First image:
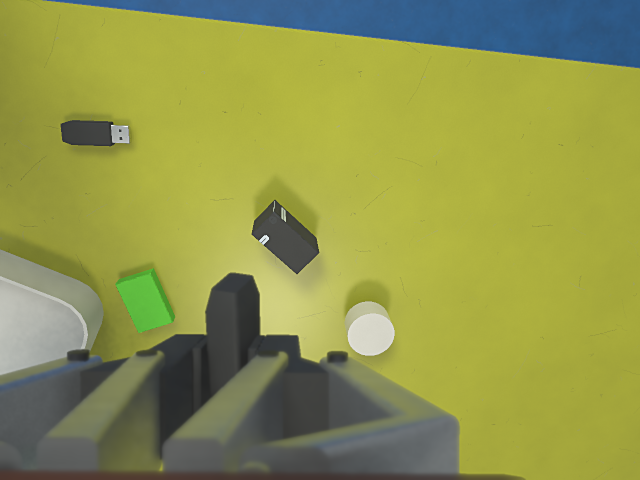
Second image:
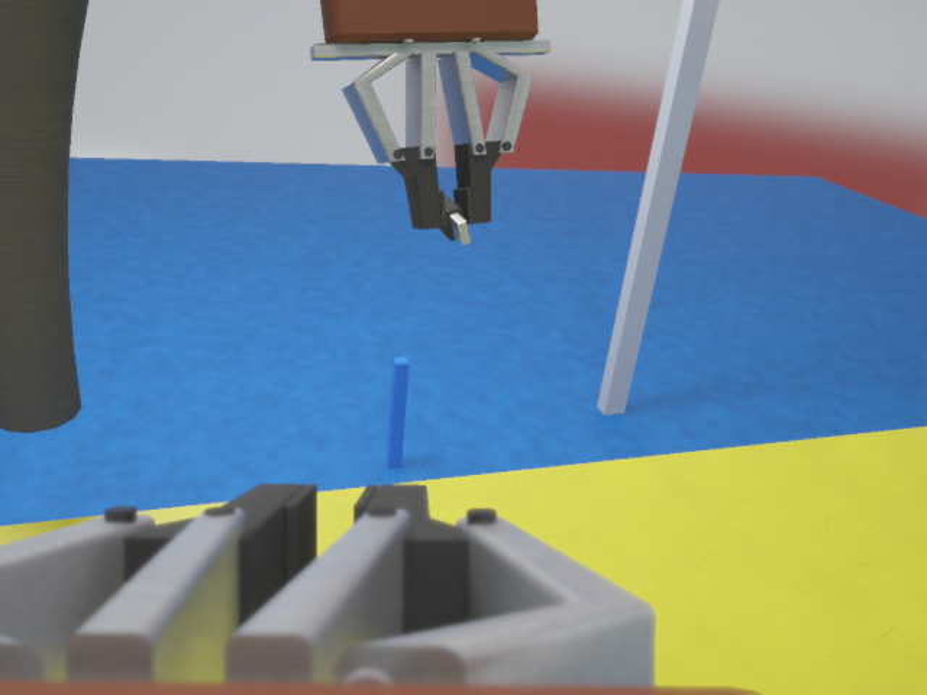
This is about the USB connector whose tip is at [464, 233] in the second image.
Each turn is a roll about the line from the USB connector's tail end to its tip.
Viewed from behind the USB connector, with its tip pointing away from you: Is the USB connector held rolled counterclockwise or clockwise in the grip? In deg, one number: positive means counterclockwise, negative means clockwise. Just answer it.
-15

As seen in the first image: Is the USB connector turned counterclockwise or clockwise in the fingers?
Clockwise

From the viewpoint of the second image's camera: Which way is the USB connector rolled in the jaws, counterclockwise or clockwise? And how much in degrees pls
15° counterclockwise

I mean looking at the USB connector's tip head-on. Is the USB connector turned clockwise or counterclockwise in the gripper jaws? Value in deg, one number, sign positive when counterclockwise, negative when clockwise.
15
